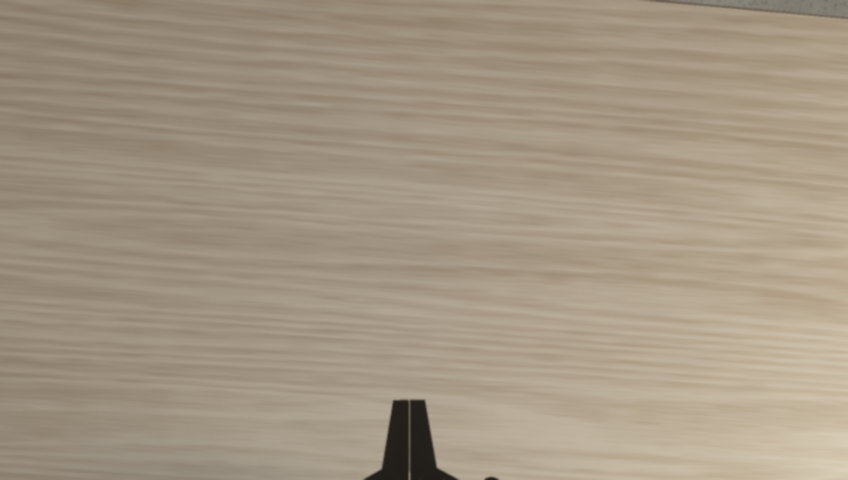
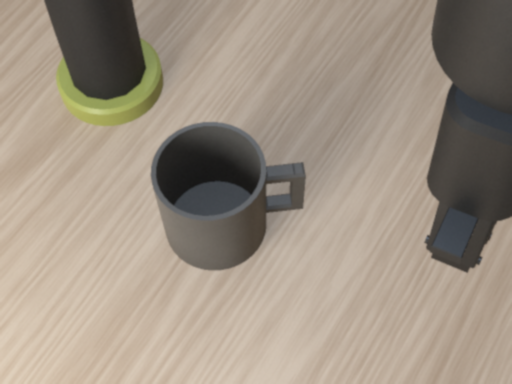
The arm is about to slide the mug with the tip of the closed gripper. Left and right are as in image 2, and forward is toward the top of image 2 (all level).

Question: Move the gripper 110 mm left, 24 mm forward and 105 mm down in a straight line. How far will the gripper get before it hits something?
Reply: All the way
